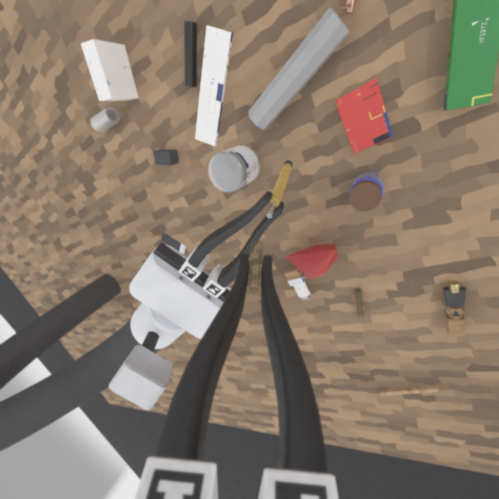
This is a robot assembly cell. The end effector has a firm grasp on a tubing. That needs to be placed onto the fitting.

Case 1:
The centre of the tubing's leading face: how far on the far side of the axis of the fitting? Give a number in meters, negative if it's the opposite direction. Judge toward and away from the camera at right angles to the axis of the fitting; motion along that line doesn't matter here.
0.0056
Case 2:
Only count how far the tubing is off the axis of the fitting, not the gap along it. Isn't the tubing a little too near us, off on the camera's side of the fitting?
No
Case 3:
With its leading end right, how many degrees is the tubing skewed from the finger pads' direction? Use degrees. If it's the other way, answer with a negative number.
0
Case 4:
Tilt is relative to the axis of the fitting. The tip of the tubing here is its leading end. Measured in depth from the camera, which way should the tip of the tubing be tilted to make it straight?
Toward the camera
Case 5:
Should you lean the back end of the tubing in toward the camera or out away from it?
away
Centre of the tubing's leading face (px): (257, 244)
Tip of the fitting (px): (269, 216)
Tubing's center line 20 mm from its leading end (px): (255, 262)
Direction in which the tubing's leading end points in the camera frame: [0.07, -0.55, 0.83]
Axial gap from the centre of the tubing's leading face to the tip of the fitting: 0.0294 m
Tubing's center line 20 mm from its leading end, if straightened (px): (250, 263)
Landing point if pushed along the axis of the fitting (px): (265, 221)
